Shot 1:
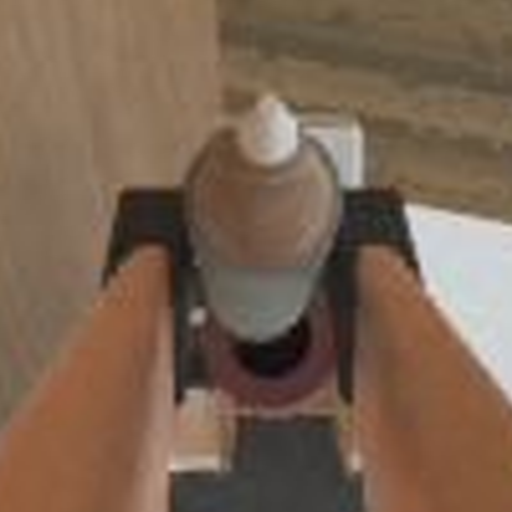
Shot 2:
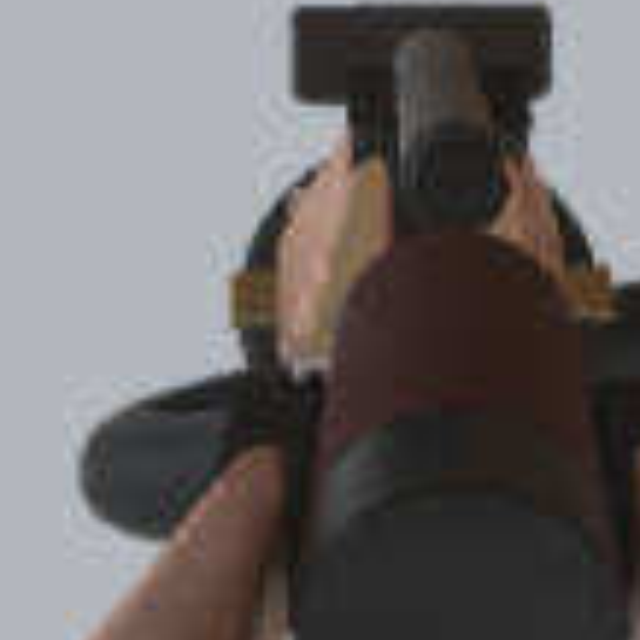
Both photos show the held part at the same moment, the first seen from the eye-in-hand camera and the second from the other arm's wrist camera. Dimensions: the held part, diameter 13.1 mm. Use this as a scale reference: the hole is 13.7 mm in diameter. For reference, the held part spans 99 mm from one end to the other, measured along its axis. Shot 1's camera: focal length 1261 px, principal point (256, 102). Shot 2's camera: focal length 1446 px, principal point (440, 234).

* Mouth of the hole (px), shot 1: (270, 336)
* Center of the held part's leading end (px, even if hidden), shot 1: (256, 293)
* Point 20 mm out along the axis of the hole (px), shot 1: (266, 322)
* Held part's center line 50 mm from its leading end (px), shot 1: (260, 234)
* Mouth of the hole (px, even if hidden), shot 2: (454, 338)
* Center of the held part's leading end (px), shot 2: (457, 191)
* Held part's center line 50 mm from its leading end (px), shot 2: (438, 94)
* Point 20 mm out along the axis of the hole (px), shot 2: (453, 262)
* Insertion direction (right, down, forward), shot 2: [0.00, 0.35, -0.94]
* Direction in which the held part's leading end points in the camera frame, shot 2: [0.05, 0.33, -0.94]
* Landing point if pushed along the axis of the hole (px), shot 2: (461, 321)
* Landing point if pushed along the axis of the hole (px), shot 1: (266, 325)
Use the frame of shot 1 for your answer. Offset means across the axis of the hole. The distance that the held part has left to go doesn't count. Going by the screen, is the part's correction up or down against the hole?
The correction is down on the screen.
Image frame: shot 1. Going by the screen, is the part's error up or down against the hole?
The error is up on the screen.
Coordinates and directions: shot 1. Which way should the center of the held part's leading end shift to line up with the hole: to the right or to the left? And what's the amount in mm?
Right, 0.7 mm
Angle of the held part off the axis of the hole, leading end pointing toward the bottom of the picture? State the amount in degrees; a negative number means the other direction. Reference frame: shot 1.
-1
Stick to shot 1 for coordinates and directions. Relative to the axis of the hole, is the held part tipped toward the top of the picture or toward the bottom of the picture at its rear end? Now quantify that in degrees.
Down, 1°
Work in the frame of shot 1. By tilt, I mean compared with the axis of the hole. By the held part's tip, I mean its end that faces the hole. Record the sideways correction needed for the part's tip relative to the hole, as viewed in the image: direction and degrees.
Right, 3°
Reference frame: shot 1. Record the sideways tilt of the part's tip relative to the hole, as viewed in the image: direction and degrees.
Left, 3°
